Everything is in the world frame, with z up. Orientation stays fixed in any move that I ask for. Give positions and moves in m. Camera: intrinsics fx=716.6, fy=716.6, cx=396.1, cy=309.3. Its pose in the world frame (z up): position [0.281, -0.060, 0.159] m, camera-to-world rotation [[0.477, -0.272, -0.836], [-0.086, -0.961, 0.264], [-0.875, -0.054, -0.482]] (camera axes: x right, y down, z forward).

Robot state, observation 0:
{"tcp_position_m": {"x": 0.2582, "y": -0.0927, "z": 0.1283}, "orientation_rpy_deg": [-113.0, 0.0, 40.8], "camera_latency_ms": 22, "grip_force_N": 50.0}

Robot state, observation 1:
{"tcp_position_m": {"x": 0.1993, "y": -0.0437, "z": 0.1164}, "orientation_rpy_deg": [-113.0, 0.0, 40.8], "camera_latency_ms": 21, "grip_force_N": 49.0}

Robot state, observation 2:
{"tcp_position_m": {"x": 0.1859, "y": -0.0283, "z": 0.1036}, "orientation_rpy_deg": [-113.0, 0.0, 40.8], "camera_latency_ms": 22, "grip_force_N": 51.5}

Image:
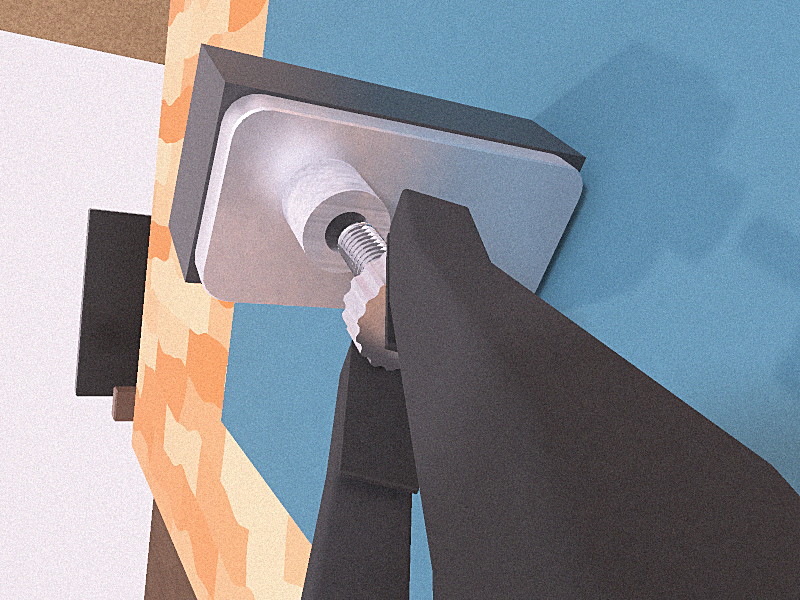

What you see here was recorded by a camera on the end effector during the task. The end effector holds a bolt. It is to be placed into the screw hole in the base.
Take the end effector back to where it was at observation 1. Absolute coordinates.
{"x": 0.1993, "y": -0.0437, "z": 0.1164}
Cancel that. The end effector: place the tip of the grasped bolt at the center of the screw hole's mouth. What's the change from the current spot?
{"x": -0.0054, "y": 0.0037, "z": -0.0008}
